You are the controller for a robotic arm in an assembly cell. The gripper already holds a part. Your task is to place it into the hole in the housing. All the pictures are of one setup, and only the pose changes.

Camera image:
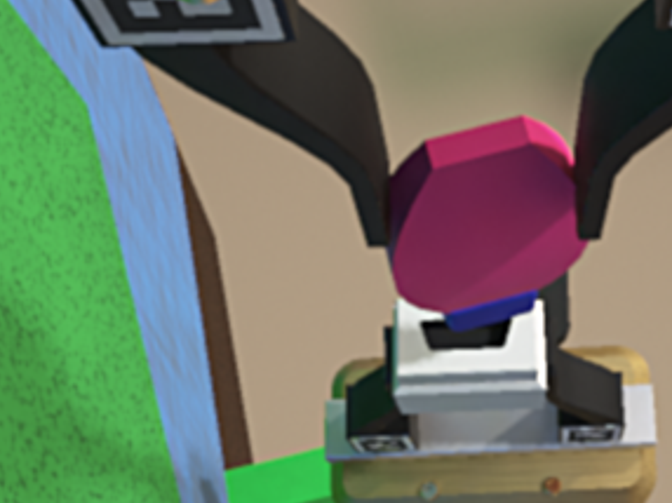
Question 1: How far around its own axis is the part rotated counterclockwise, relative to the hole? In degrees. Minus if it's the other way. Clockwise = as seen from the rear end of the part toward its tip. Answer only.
13
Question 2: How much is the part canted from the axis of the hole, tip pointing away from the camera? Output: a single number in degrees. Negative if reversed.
0
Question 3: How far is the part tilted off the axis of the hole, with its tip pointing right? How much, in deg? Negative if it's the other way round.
0

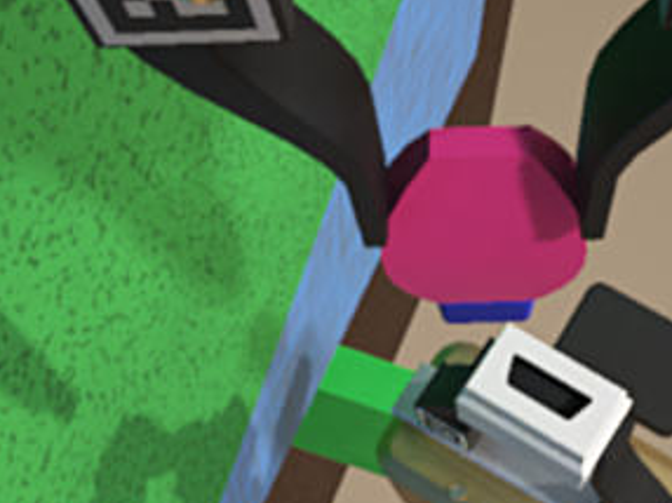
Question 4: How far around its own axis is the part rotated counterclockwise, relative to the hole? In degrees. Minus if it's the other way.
34
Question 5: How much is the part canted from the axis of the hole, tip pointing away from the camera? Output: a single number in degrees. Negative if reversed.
0
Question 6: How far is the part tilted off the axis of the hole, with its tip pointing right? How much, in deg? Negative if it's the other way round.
0

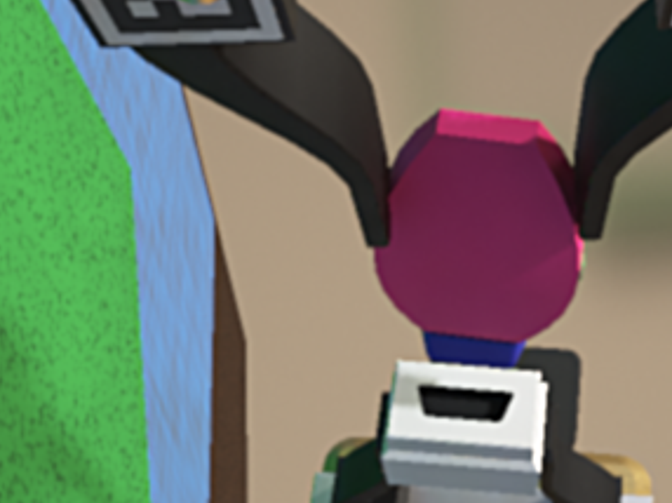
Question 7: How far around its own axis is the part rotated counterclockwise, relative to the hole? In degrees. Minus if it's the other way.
-2
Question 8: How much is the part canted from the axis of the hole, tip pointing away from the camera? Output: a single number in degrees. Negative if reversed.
-3
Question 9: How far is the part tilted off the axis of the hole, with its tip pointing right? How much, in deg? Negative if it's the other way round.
-3

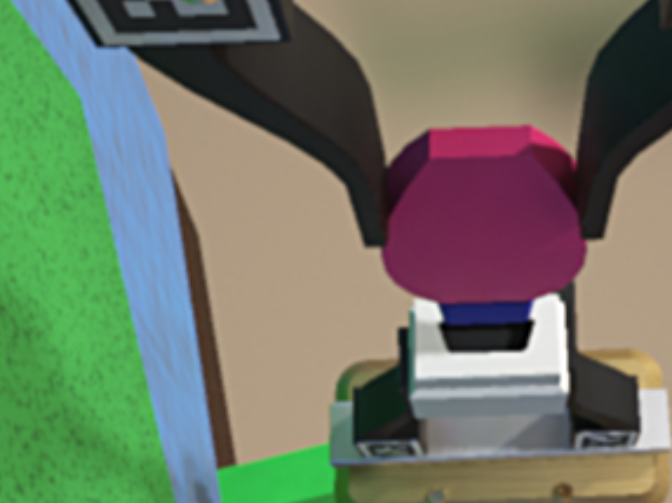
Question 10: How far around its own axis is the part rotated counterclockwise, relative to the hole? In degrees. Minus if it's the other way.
0
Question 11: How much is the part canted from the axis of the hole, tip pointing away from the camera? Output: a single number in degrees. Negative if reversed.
0
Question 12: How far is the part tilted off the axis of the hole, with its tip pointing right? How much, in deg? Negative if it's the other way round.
0

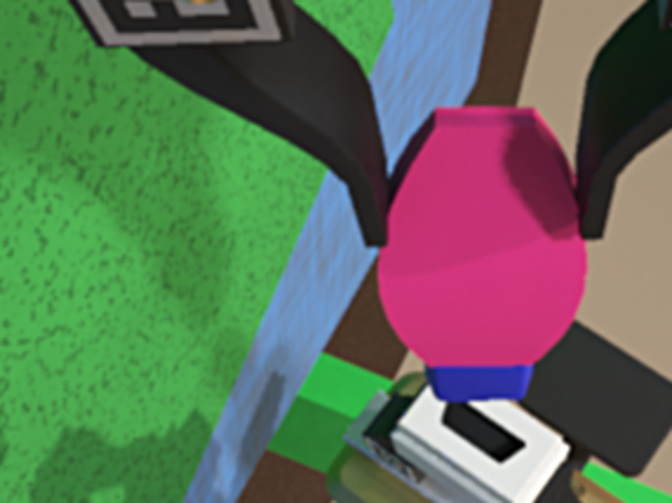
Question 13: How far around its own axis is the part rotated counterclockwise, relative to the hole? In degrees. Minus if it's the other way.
37
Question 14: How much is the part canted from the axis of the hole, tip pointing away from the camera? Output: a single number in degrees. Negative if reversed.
-20
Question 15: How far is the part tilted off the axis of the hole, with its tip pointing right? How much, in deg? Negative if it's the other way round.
-1

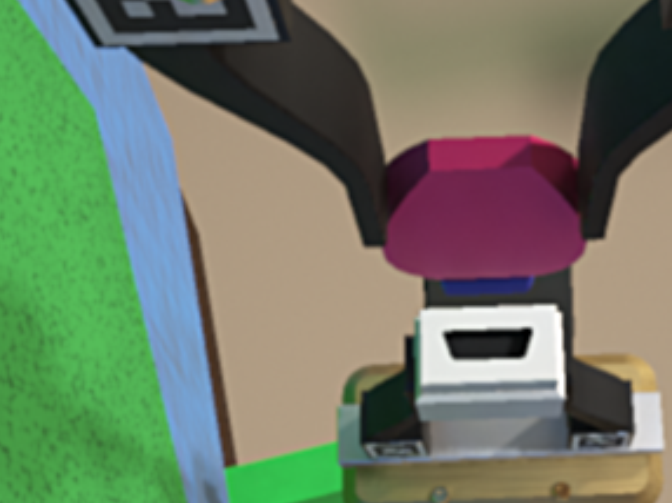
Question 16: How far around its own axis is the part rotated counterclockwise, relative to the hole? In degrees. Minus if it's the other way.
0
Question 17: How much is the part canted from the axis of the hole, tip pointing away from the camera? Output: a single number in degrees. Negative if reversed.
7
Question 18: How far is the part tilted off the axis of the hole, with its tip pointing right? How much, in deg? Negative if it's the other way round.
0
